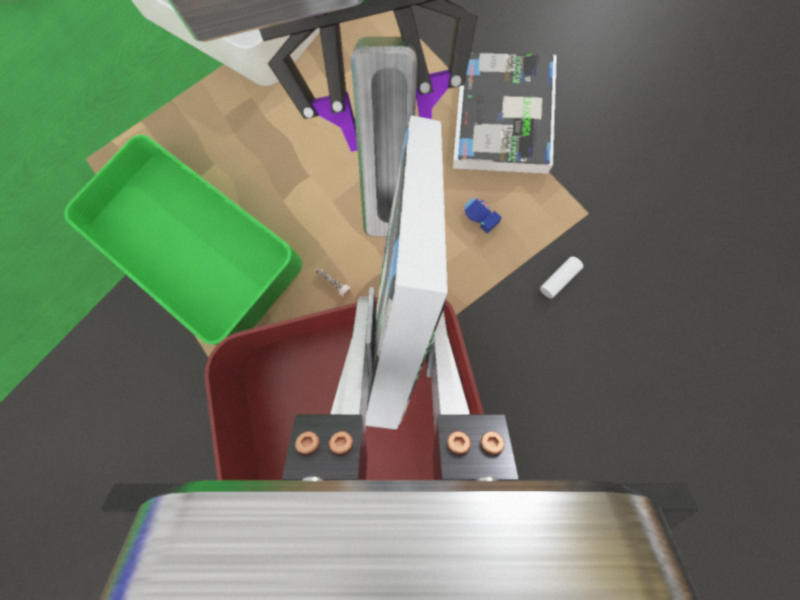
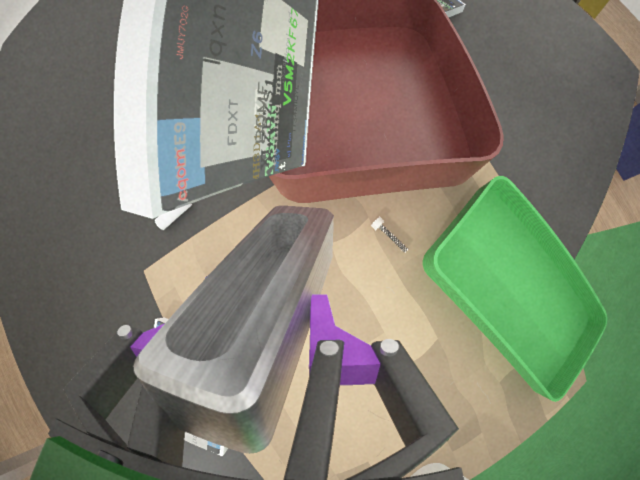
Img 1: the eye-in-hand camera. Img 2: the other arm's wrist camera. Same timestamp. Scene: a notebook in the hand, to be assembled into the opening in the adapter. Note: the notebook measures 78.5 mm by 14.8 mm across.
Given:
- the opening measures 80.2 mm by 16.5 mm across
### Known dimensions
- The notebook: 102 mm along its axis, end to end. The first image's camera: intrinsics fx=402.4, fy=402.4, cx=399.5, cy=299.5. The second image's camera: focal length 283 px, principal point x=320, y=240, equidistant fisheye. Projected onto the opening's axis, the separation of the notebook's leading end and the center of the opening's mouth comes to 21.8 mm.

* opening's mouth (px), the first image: x=390, y=155
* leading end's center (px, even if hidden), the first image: x=408, y=198
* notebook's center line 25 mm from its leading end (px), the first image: x=406, y=228
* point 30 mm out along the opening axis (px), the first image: x=389, y=184
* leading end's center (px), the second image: x=238, y=178
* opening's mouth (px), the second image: x=256, y=259
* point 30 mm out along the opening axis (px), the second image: x=247, y=159
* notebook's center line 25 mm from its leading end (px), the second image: x=240, y=99
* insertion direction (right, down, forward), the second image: [-0.01, 0.90, 0.44]
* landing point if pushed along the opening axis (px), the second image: x=244, y=240
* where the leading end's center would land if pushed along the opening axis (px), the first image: x=408, y=177
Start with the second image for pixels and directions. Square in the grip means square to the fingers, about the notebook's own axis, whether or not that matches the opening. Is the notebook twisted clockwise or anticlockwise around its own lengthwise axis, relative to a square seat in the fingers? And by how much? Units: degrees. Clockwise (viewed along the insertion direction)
clockwise, 9.7 degrees
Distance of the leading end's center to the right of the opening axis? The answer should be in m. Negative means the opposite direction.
-0.003
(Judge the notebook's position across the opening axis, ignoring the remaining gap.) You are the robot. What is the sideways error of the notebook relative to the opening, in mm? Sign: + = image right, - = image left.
-3 mm
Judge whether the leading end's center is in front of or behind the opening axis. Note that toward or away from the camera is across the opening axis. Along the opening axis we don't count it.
behind
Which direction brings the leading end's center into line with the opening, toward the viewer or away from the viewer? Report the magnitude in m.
toward, 0.015 m
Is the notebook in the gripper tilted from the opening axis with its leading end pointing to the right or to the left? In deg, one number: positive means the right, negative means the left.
-4.1
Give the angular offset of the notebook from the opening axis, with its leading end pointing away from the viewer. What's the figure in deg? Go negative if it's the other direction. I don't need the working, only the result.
-1.3
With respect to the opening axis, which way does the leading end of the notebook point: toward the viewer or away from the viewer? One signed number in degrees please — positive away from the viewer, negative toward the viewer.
-1.3
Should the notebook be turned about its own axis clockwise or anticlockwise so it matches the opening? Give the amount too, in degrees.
anticlockwise, 9.8 degrees
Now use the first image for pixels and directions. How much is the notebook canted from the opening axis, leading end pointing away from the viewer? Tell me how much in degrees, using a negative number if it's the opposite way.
-3.0
